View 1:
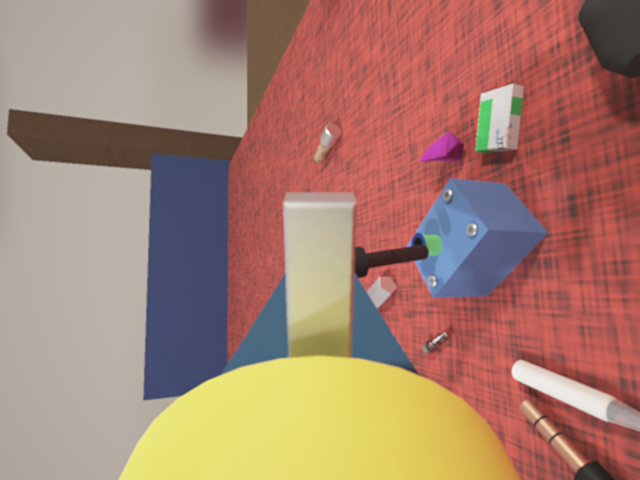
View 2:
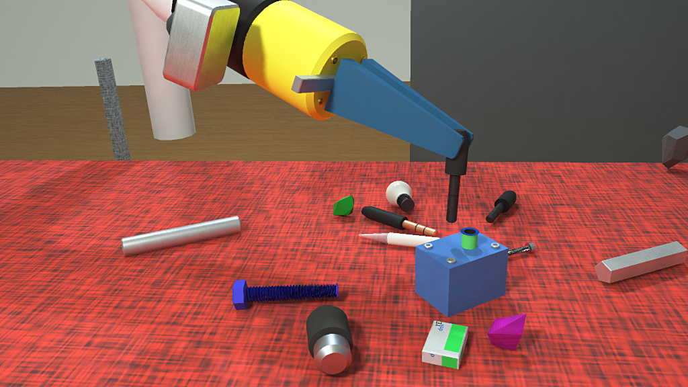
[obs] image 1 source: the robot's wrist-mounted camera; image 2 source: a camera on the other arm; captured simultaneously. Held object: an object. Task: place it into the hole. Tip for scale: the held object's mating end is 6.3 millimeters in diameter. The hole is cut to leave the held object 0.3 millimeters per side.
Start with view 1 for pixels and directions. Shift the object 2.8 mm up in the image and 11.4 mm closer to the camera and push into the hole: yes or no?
No. That move goes the wrong way. Swing the object's back end 8.6 degrees up in the image and 2.3 degrees closer to the camera, pivoting on its tip. Shift the object 2.8 mm up in the image and 11.4 mm farther from the camera. Then slide it straight in.
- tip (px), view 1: [425, 251]
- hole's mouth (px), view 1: [418, 244]
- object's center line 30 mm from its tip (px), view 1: [361, 261]
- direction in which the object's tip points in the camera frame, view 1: [0.94, -0.12, 0.33]
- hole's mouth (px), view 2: [469, 231]
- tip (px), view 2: [451, 221]
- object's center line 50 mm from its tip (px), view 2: [458, 139]
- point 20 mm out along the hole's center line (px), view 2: [471, 200]
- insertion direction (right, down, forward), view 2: [0.04, 0.92, 0.38]
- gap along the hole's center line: 4.2 mm
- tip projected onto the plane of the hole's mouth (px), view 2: [450, 228]
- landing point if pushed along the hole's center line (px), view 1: [434, 251]
